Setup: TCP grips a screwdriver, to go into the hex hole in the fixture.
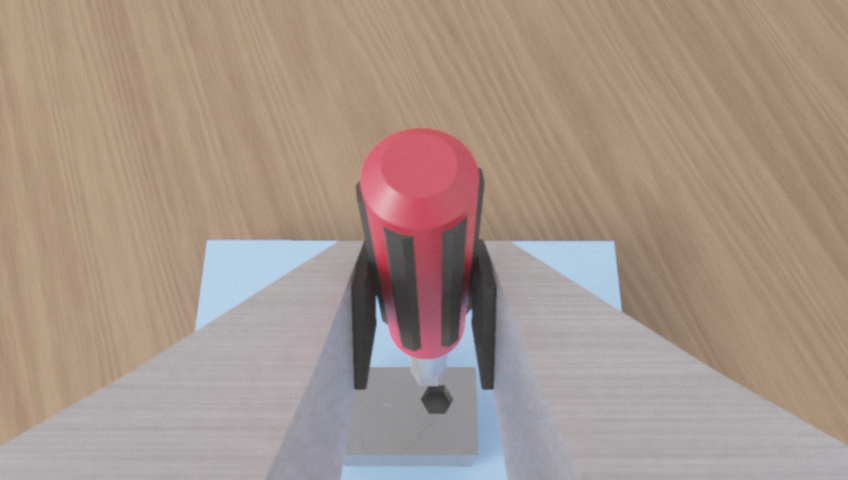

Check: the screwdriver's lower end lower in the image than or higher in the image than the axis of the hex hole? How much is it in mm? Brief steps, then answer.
Tip at (428, 371), hex hole at (437, 399)
Gap along the axis ≈ 29.1 mm
Pushed straight in, it lands at (428, 394)
Its miss has a component of 4.9 px toward the top of the picture
Scale that way ≈ 3.48 px/mm
Offset = 4.9 / 3.48 = 1.4 mm
Answer: Higher, 1.4 mm
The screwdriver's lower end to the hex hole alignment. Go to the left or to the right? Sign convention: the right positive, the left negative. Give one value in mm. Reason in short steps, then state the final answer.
Tip at (428, 371), hex hole at (437, 399)
Gap along the axis ≈ 29.1 mm
Pushed straight in, it lands at (428, 394)
Its miss has a component of 9.0 px to the left
Scale that way ≈ 3.47 px/mm
Offset = 9.0 / 3.47 = 2.6 mm
Answer: 2.6
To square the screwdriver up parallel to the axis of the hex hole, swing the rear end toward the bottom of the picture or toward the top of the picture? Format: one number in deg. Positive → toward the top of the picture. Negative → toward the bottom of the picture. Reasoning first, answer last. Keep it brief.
Tip at (428, 371)
50 mm back along its center line: (425, 295)
If it were straight, that would be at (430, 310)
The difference has a component of 14.3 px toward the top of the picture
At about 5.05 px/mm, that's 14.3 / 5.05 = 2.8 mm
Its rear end leans asin(2.8 / 50) = 3° that way, so its tip points toward the bottom of the picture
Answer: -3
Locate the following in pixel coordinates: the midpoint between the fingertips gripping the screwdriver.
(423, 282)
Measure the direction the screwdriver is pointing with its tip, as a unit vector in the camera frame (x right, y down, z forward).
[0.02, 0.45, 0.89]
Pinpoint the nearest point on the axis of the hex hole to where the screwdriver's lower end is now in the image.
(439, 376)
